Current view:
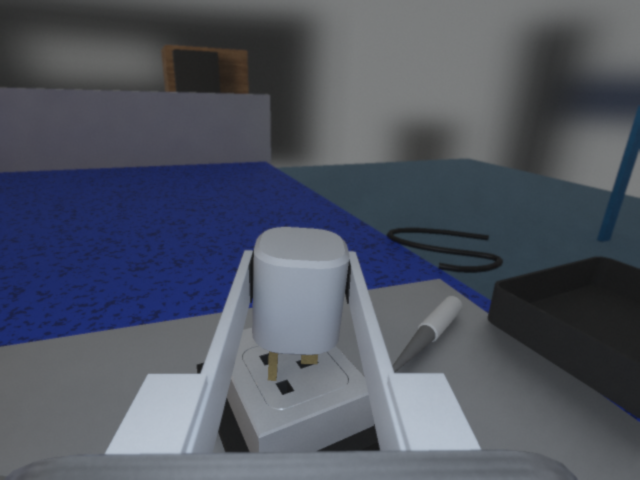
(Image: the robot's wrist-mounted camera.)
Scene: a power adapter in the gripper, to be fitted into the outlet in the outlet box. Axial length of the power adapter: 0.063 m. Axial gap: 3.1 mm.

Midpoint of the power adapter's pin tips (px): [293, 361]
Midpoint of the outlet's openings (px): [293, 366]
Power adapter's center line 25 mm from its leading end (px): [296, 318]
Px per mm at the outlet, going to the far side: 1.4
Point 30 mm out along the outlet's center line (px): [294, 314]
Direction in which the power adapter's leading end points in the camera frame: [-0.09, 0.92, 0.39]
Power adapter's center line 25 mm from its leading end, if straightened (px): [294, 317]
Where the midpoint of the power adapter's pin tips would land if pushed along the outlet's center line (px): [293, 366]

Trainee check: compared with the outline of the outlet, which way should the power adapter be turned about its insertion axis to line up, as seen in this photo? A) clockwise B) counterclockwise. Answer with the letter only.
B

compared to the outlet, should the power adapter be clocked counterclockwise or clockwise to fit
counterclockwise

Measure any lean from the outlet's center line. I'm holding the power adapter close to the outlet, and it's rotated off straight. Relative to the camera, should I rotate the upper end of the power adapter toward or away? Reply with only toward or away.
away

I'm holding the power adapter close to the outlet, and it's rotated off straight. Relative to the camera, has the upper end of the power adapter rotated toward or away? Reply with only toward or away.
toward

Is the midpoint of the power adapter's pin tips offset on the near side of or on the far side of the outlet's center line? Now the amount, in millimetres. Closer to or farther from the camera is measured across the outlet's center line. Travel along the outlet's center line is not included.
0 mm

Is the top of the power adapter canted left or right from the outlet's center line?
Right

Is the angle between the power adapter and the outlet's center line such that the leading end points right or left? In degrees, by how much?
Left, 3.0°
